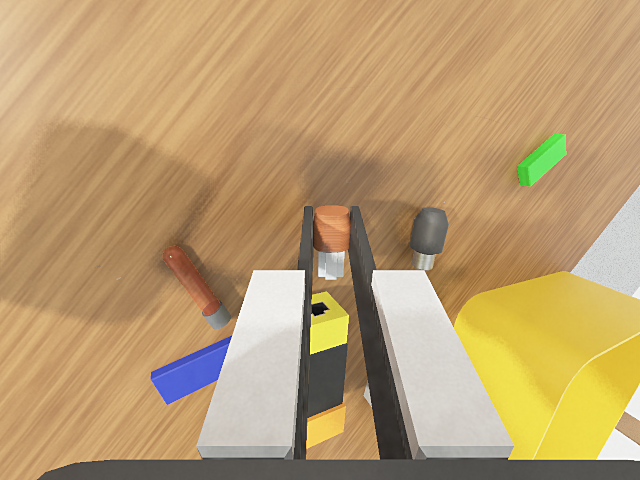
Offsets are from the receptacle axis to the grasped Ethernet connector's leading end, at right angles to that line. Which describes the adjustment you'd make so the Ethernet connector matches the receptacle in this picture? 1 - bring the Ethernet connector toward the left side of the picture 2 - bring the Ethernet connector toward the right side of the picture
1
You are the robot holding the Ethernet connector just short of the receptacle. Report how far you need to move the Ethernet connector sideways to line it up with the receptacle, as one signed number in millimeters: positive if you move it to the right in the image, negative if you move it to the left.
-7 mm
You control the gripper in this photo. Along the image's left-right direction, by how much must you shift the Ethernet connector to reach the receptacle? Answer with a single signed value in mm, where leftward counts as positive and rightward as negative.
+7 mm
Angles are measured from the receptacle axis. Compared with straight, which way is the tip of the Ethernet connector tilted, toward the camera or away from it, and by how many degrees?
Away from the camera, 9°
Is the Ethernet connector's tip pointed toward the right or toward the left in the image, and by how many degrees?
Toward the right, 2°
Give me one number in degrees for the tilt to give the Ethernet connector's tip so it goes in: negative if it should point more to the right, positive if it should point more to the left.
+2°
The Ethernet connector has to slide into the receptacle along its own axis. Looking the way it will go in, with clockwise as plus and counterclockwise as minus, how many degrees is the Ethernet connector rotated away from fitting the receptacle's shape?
+26°
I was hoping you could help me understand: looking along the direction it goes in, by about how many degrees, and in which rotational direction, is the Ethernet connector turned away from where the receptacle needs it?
26° clockwise
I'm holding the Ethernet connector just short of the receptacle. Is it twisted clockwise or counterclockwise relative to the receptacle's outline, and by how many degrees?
Clockwise, 26 degrees.
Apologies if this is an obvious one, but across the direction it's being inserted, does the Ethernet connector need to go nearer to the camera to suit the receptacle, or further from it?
further
